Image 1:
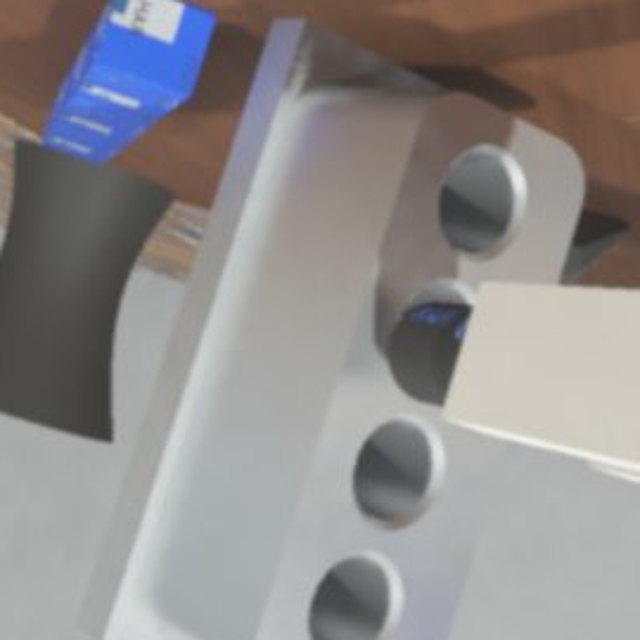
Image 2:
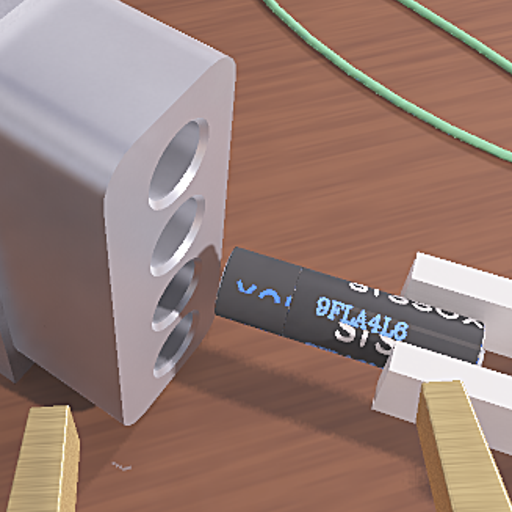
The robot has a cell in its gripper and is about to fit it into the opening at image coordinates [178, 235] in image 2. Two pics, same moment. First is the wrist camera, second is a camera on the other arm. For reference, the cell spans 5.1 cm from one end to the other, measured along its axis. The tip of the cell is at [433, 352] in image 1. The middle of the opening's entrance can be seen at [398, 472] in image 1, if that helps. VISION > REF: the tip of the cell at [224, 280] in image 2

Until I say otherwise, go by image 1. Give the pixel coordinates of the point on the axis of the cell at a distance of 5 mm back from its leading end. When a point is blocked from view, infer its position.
[449, 355]

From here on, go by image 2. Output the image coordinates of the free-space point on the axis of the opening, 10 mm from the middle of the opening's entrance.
[223, 262]

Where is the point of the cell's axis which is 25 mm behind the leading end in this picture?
[346, 318]

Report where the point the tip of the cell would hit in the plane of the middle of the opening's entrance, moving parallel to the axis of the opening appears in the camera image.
[197, 263]

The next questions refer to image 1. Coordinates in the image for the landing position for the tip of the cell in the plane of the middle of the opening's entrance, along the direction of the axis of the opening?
[402, 344]

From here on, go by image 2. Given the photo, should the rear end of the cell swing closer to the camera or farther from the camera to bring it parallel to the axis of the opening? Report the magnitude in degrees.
9° closer

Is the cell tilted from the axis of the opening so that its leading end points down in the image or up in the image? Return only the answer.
down

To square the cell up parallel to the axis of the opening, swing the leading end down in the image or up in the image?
up

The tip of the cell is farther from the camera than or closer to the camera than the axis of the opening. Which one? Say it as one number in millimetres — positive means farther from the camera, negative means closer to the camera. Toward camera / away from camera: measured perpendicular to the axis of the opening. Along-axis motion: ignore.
+18.5

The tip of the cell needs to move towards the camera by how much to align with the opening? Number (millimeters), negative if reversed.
+18.5

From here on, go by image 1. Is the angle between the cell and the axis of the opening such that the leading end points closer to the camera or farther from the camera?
farther

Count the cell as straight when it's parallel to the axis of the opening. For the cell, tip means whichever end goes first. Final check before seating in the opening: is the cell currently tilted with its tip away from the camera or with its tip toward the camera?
It is tilted with its tip 16° away from the camera.
